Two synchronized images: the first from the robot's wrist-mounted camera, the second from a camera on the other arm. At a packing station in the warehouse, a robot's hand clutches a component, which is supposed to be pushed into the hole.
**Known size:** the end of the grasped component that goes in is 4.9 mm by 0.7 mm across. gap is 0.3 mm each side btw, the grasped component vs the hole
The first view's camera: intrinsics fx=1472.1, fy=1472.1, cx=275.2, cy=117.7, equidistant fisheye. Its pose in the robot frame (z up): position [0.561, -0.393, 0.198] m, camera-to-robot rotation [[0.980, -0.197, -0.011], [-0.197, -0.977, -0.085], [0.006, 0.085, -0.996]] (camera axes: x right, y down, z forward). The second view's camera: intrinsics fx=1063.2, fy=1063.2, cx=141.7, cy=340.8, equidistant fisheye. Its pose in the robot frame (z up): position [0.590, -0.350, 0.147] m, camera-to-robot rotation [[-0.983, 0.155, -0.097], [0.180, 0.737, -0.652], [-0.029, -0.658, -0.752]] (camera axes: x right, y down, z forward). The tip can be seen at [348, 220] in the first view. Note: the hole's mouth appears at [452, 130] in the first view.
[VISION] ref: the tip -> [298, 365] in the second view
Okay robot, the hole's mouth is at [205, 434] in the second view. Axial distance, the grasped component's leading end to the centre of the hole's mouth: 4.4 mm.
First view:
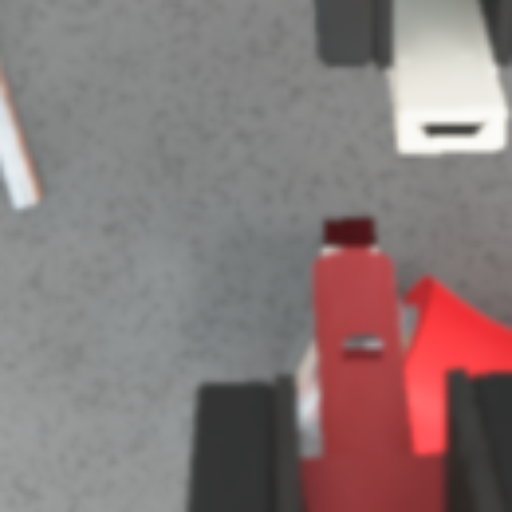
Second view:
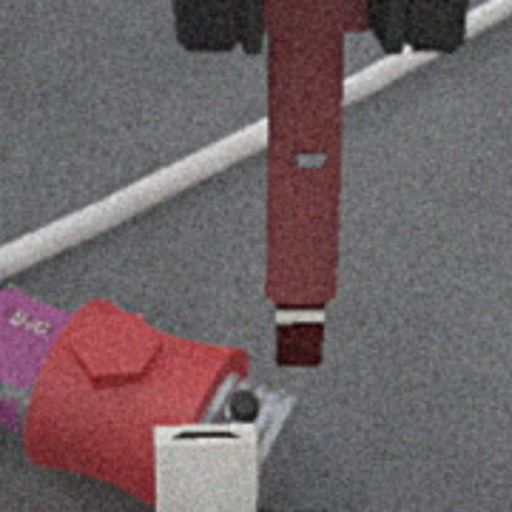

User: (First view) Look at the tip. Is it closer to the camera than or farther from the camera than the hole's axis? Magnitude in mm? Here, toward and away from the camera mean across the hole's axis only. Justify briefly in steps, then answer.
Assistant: The first view: tip at [348, 220], hole at [452, 130]
The second view: tip at [298, 365], hole at [205, 434]
Let g be the gap along the axis, d the offset away from the first view's camera, and s the offset to the right in the first view
s ≈ -10.6 mm
In the first view it looks 6.3 mm out along the axis: 0.59 g + 0.81 d + 0.05 s = 6.3
In the second view it looks 6.9 mm out along the axis: 0.91 g + 0.4 d - 0.07 s = 6.9
Solving: g = 4.5 mm, d = 5.2 mm
So: farther, 5.2 mm

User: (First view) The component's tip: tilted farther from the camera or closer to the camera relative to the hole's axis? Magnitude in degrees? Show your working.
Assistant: If it were straight, the component would be seen about 39° from end-on
It's seen about 35° from end-on
Its back end leans 39 - 35 = 4° closer to the camera, so its tip points farther from the camera
So: farther, 4°
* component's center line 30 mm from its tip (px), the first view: [367, 445]
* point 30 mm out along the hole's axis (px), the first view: [495, 359]
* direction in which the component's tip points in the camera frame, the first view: [-0.01, -0.51, 0.86]
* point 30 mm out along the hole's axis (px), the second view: [202, 120]
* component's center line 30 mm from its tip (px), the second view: [306, 67]
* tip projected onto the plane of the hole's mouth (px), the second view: [297, 405]
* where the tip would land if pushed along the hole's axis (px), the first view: [345, 190]
